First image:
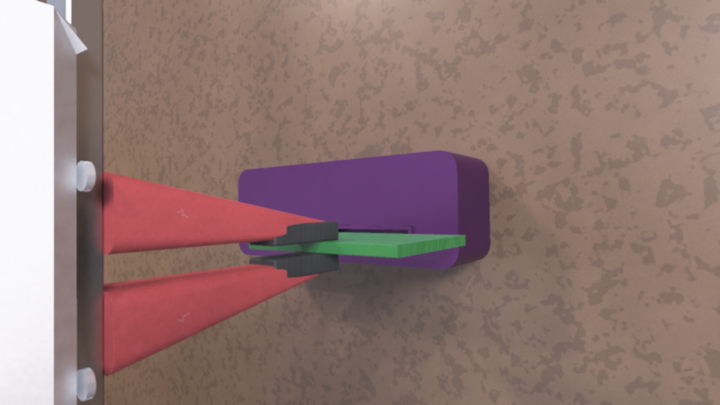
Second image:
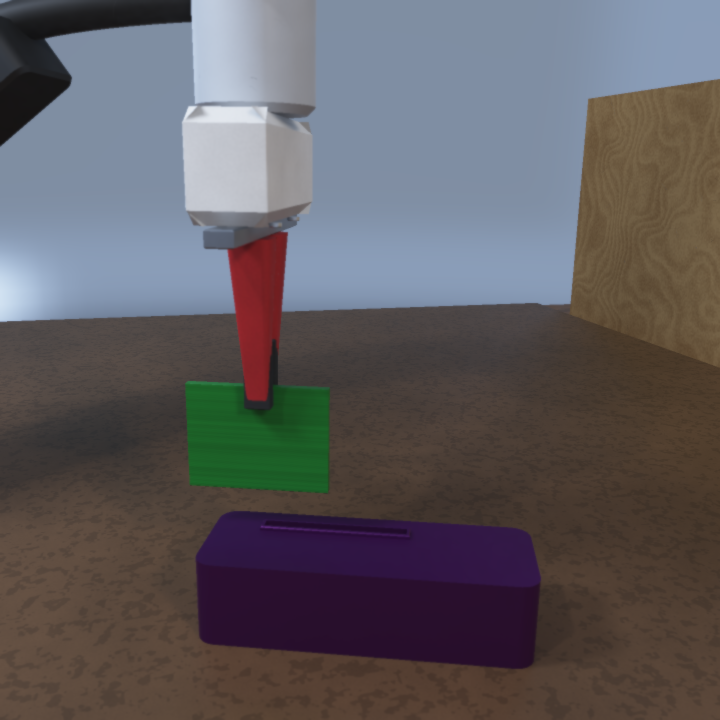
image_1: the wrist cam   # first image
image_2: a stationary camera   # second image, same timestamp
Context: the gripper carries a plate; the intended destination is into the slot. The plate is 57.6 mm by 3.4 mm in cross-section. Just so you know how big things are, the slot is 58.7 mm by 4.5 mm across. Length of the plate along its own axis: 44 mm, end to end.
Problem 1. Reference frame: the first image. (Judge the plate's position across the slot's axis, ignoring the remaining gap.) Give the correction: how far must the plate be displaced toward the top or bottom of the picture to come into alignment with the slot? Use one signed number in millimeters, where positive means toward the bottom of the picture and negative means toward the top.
-3.3 mm
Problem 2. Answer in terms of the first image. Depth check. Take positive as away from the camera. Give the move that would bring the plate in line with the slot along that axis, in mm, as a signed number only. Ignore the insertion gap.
+31.5
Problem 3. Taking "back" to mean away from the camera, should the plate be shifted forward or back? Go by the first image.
back
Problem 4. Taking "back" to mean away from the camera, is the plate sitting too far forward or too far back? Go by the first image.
too far forward
